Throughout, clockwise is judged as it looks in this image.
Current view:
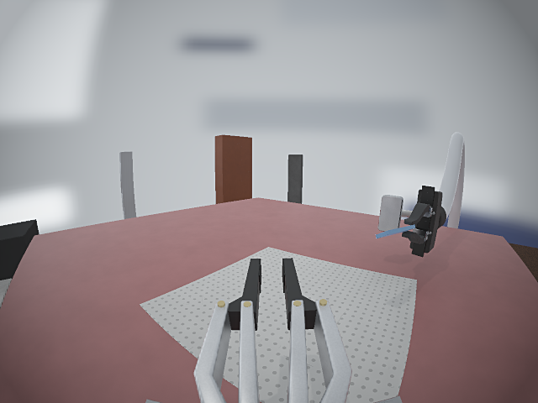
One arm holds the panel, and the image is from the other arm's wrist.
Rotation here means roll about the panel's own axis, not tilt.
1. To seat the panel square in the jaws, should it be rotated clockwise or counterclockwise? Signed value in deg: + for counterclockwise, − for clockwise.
-30
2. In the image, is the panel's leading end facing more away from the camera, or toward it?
toward
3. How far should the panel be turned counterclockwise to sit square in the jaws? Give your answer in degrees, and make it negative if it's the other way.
-30
